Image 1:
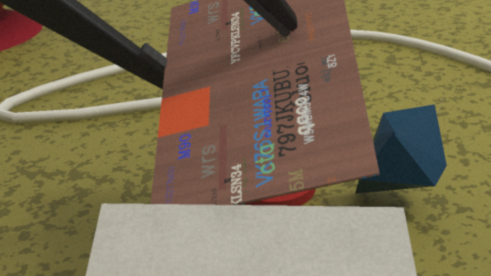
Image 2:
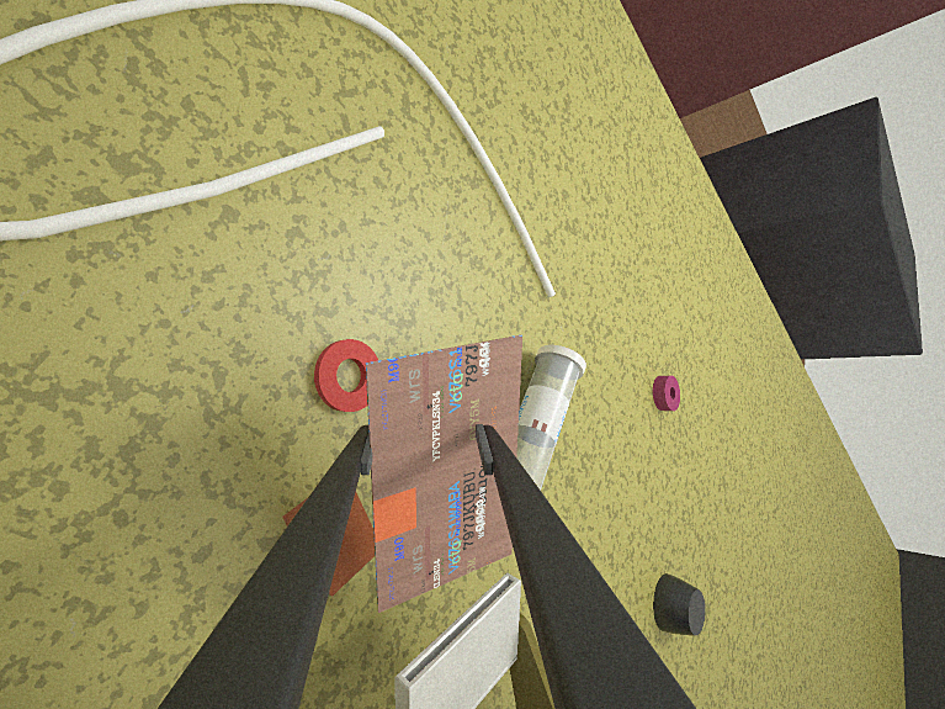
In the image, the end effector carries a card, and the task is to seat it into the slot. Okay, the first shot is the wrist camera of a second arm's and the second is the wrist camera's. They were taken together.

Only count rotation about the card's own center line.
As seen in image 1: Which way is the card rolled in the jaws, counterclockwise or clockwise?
Clockwise
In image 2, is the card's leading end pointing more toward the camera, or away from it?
Away
